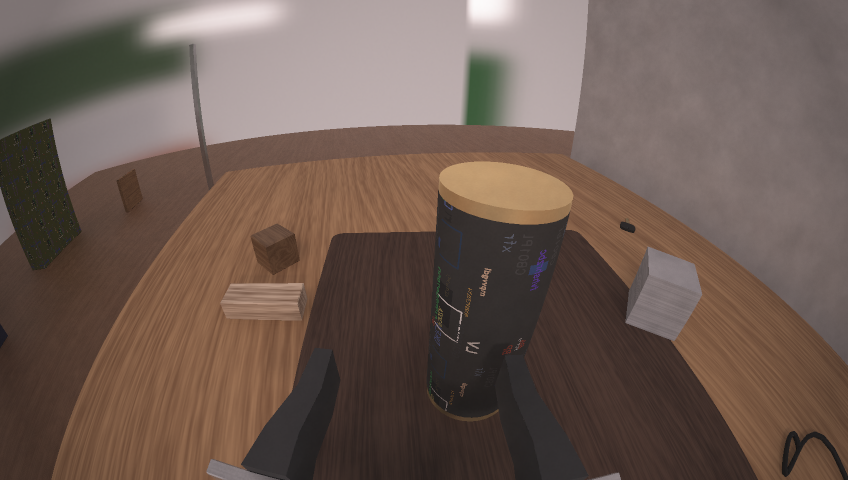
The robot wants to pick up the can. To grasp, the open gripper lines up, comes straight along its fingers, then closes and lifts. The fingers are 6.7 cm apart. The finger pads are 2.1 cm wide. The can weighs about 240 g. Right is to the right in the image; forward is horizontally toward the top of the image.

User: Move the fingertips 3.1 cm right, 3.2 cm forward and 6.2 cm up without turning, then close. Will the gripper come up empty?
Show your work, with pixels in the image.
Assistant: Open fingertips: (415, 193) and (582, 203)
Their height above the table: 12.9 cm
Way in: clear.
The fingers overlap it by 2.1 cm from their tips.
Width at the pads: 5.0 cm
Once gripped, the pads press on it about 15° from head-on.
Weight: about 240 g
Center of mass: (484, 310)
The pads can hold that.
Answer: No

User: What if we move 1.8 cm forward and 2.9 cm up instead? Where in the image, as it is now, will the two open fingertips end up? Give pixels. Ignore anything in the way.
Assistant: (335, 284) and (505, 290)

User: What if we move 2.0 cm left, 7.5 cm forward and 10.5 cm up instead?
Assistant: (312, 76) and (454, 75)

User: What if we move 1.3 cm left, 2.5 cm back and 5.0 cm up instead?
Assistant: (246, 320) and (505, 336)

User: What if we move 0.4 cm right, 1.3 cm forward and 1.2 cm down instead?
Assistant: (355, 360) and (498, 364)
